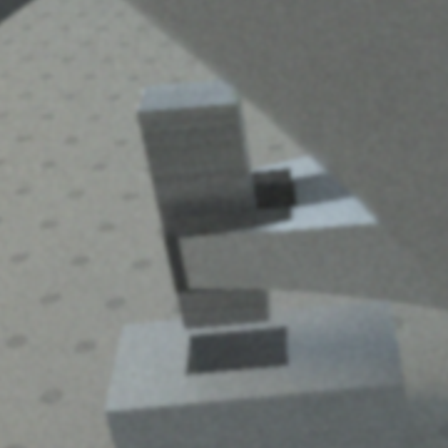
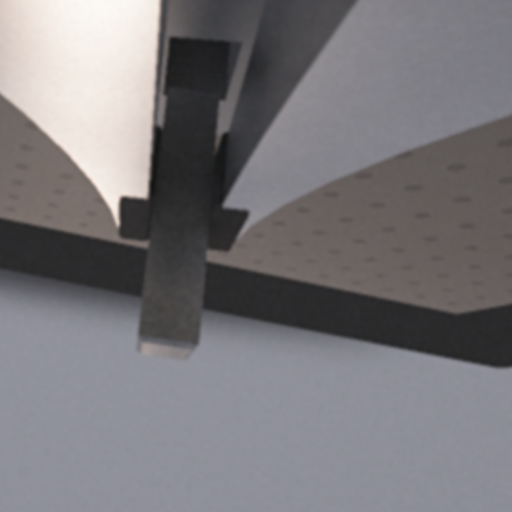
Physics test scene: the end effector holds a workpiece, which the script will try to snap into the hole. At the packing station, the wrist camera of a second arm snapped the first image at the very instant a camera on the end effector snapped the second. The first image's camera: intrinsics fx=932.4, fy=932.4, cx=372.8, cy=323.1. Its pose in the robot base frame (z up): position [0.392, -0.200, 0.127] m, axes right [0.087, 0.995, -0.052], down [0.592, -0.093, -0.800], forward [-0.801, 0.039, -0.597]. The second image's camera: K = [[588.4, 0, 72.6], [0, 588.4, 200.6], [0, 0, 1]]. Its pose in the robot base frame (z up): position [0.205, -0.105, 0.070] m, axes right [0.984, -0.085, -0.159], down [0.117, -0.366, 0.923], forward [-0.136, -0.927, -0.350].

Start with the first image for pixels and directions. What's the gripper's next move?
It's lined up and straight, so guide it straight in.
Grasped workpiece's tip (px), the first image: (228, 314)
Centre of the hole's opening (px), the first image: (237, 350)
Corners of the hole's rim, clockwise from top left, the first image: (189, 335), (287, 325), (288, 365), (185, 375)
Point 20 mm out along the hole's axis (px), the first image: (225, 281)
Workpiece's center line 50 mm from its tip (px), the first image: (192, 117)
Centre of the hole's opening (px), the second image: (199, 71)
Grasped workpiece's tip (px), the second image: (189, 109)
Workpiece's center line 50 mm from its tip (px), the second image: (167, 323)
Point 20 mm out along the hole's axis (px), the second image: (191, 146)
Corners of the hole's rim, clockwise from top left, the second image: (169, 36), (242, 42), (225, 101), (162, 95)
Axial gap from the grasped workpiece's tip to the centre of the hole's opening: 10.0 mm
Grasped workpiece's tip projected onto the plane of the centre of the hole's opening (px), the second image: (193, 72)
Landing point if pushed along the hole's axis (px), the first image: (234, 347)
